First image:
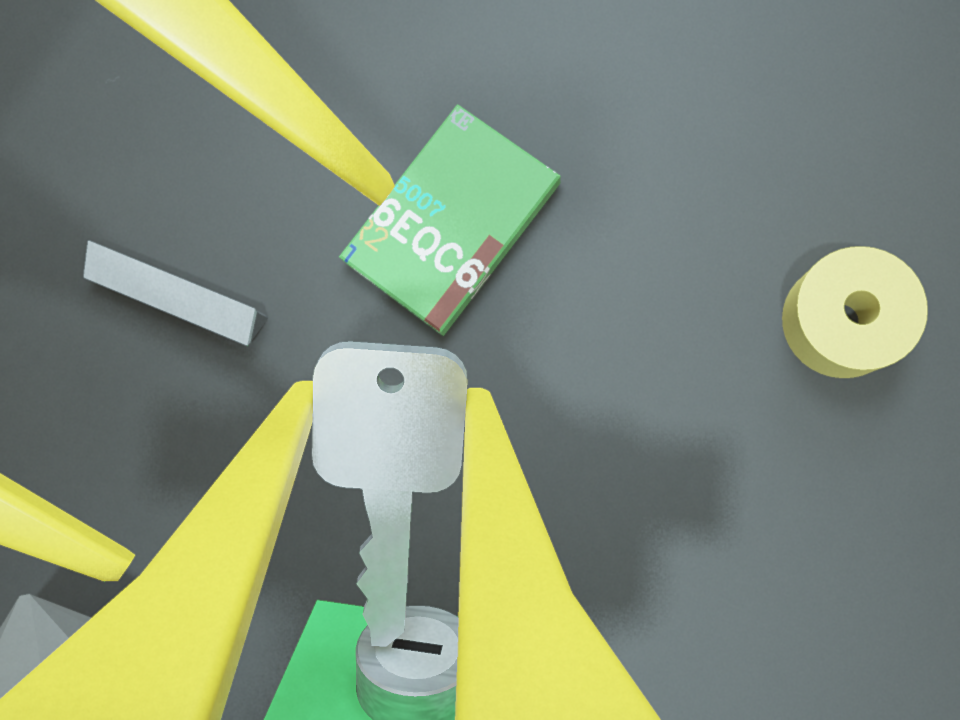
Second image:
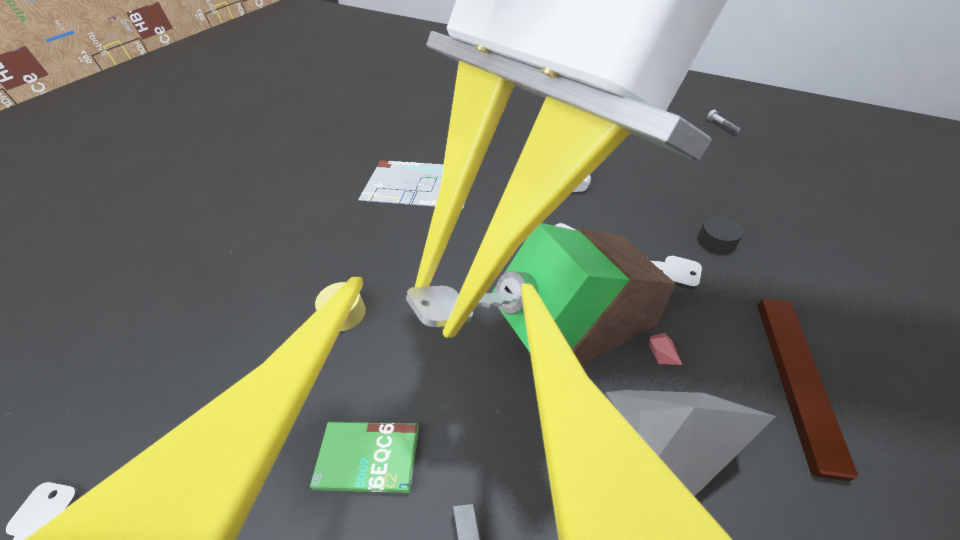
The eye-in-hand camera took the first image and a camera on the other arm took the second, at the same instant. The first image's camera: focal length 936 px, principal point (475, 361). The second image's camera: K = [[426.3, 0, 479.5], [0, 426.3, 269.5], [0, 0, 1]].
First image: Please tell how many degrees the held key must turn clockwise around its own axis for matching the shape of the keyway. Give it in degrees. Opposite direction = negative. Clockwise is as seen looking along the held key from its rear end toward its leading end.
8
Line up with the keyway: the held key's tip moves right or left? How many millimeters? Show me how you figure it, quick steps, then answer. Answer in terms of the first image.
Leading end at (379, 642), keyway at (417, 646)
Gap along the axis ≈ 1.6 mm
Pushed straight in, it lands at (379, 649)
Its miss has a component of 37.9 px left
Scale that way ≈ 6.18 px/mm
Offset = 37.9 / 6.18 = 6.1 mm
=> right, 6.1 mm
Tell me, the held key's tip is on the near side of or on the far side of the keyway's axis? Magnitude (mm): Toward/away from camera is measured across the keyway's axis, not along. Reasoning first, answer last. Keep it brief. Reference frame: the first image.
The first image: leading end at (379, 642), keyway at (417, 646)
The second image: leading end at (515, 298), keyway at (509, 292)
Let g be the gap along the axis, d the offset away from the first image's camera, and s the offset to the right in the first image
s ≈ -6.1 mm
In the first image it looks 0.6 mm out along the axis: 0.71 g + 0.7 d + 0.02 s = 0.6
In the second image it looks 2.4 mm across the axis (down is positive): 0.88 d - 0.47 s = 2.4
Solving: g = 1.5 mm, d = -0.5 mm
=> near side, 0.5 mm
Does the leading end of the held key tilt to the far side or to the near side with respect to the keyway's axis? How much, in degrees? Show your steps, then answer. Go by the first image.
Leading end at (379, 642)
50 mm back along its center line: (392, 350)
If it were straight, that would be at (377, 368)
The difference has a component of 20.5 px to the far side
At about 3.31 px/mm, that's 20.5 / 3.31 = 6.2 mm
Its rear end leans asin(6.2 / 50) = 7° that way, so its leading end points to the near side
=> near side, 7°
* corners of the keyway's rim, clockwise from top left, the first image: (394, 638), (443, 645), (440, 655), (391, 648)
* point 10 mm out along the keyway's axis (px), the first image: (418, 599)
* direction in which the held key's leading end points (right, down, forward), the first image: [-0.07, 0.94, 0.35]
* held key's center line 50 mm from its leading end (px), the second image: (415, 307)
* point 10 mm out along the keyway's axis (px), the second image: (493, 292)
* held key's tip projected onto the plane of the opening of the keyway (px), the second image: (518, 298)
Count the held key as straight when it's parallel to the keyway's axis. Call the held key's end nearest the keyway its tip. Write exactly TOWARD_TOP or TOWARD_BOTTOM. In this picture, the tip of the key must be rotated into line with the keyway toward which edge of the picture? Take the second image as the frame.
TOWARD_BOTTOM
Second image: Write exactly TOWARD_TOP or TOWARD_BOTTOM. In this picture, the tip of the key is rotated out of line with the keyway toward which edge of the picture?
TOWARD_TOP
